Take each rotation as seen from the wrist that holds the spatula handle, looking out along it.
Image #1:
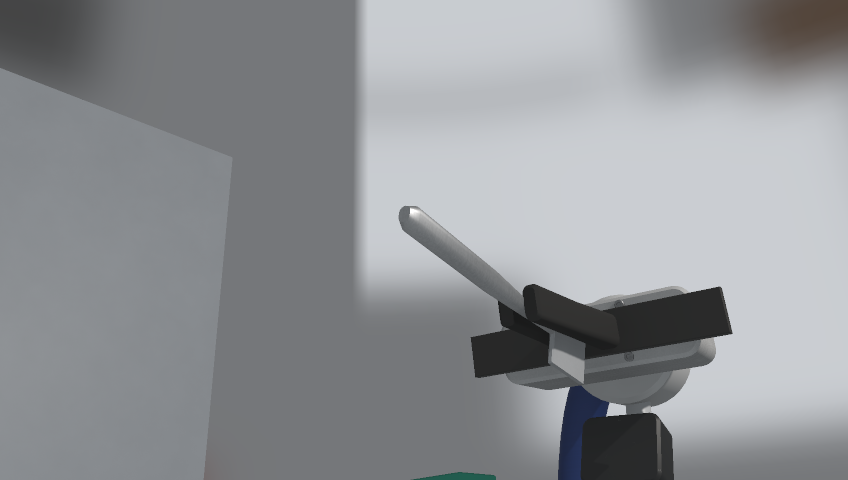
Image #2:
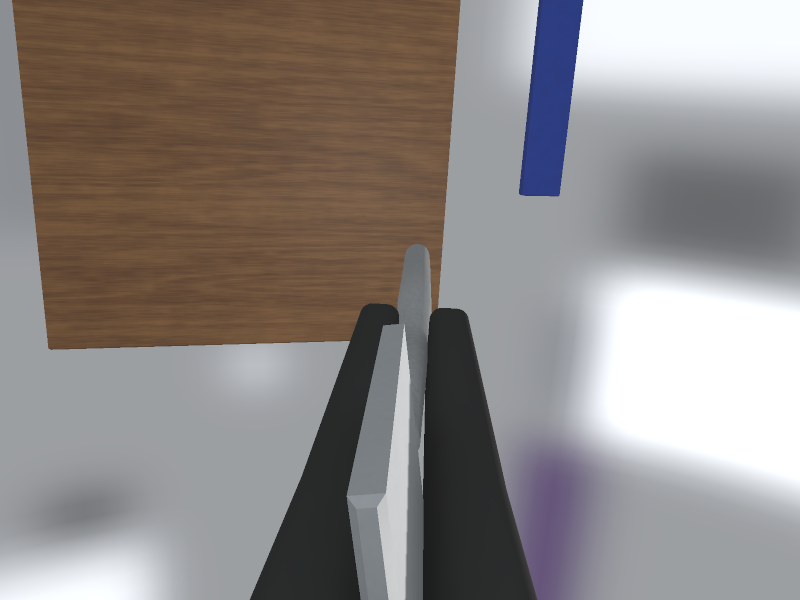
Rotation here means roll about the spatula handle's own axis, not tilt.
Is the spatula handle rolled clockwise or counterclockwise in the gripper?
Counterclockwise
